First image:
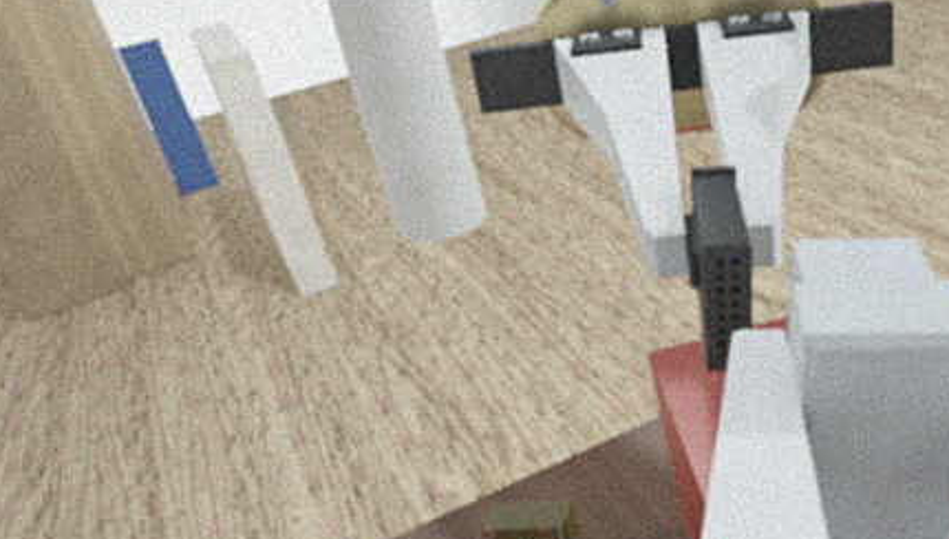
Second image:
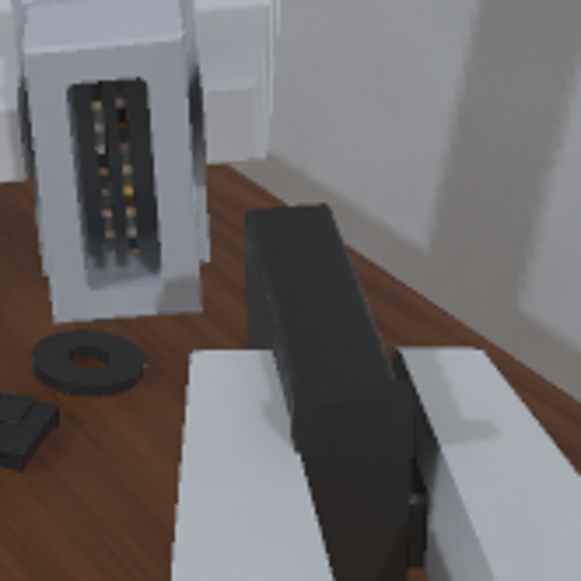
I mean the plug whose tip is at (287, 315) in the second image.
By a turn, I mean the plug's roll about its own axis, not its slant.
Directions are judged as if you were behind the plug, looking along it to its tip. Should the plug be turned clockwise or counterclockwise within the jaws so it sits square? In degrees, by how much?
4.1 degrees clockwise
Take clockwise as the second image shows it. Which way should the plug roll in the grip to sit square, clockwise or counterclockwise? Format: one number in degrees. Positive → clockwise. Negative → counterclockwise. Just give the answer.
+4.1
